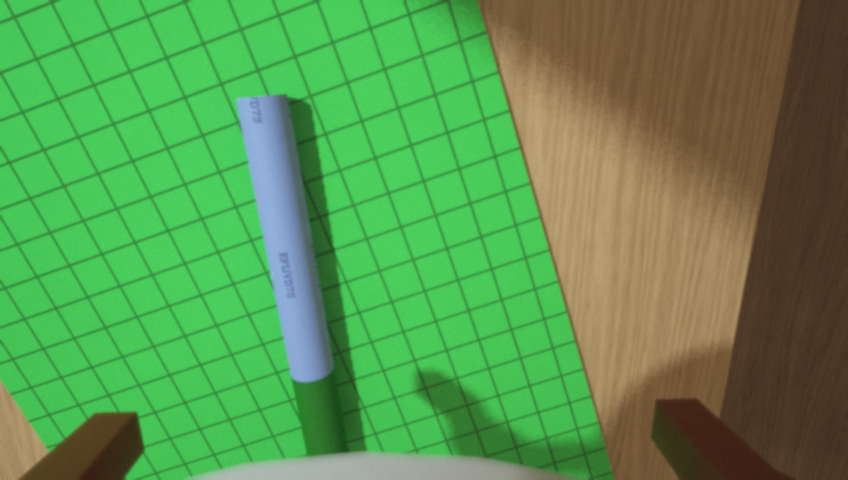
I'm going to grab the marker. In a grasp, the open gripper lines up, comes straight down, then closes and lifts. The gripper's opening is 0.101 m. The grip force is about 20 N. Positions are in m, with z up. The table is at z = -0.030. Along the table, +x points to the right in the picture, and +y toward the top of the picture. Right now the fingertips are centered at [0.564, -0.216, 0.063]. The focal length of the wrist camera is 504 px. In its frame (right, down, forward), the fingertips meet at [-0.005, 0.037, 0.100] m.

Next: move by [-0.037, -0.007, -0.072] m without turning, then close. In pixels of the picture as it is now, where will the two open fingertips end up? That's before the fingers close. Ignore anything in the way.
[144, 312] and [445, 306]

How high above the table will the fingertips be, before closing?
0.021 m

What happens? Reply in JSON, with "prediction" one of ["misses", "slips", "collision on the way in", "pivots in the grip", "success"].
{"prediction": "misses"}
